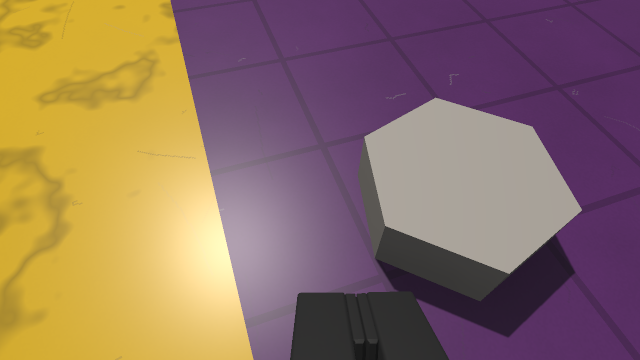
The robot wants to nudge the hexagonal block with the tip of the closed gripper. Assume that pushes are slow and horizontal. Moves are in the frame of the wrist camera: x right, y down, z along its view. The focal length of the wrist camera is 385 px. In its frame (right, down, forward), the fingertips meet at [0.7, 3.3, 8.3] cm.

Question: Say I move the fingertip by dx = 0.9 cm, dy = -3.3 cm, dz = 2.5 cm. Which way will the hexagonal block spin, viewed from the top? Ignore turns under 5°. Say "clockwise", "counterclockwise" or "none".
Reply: clockwise

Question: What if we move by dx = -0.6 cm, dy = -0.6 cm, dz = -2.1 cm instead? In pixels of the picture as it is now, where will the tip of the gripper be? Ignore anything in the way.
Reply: [325, 346]

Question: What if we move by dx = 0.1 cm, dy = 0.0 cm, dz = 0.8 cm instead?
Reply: [353, 319]
